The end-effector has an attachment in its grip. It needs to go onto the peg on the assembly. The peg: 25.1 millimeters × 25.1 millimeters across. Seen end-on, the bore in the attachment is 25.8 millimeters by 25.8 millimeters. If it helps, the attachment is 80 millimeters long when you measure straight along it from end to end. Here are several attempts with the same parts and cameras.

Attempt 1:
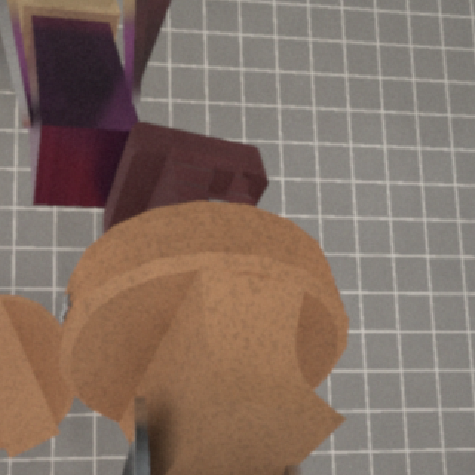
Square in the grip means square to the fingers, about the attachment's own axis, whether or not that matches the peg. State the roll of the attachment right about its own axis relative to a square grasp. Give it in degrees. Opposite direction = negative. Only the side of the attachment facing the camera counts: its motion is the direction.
15.7

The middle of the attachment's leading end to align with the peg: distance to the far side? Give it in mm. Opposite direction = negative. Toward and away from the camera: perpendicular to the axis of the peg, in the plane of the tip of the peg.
-9.0

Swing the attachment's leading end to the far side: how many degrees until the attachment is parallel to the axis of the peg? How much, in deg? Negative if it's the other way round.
-2.4

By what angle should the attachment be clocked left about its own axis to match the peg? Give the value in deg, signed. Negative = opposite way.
4.7

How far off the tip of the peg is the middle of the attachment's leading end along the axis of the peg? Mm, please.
4.5 mm

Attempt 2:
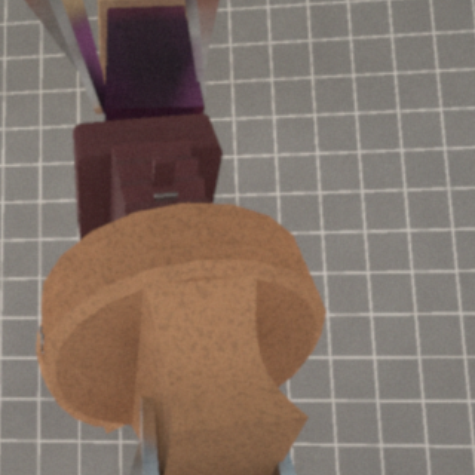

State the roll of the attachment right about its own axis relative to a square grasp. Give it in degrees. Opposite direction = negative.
1.8

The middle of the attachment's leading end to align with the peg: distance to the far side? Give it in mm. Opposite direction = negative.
1.1

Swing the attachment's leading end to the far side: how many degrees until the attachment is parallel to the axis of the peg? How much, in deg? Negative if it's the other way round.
5.4

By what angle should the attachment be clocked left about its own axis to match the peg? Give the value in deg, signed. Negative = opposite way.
1.5

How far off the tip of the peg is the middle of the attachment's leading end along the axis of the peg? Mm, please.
10.6 mm

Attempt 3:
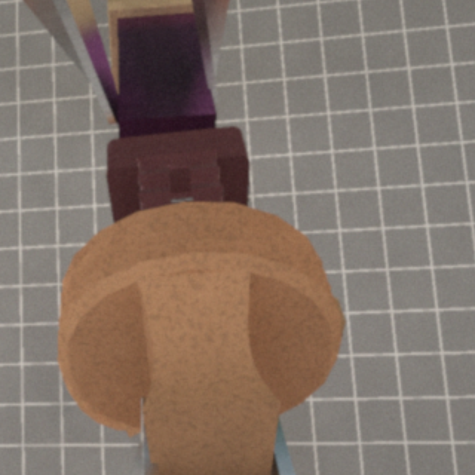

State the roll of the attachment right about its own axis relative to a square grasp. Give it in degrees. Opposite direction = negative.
-5.7

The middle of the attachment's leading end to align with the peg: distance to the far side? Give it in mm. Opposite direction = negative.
-1.7

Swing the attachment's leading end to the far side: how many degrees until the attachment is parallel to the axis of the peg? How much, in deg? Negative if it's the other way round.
0.0

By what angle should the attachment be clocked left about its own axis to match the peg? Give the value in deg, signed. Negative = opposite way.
-3.4

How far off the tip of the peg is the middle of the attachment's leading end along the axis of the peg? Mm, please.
10.4 mm

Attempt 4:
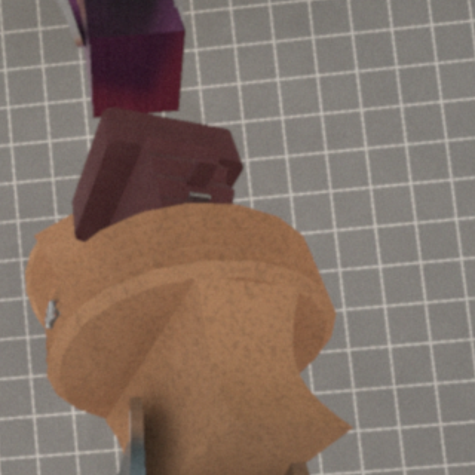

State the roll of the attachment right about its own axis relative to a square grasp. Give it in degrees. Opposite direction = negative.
18.2

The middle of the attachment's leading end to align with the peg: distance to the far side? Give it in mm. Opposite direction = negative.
-7.6

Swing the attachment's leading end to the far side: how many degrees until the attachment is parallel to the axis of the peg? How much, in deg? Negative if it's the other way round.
0.0

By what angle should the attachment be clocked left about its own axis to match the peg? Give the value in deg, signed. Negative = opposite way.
17.9

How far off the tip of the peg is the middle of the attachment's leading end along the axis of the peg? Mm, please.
29.4 mm
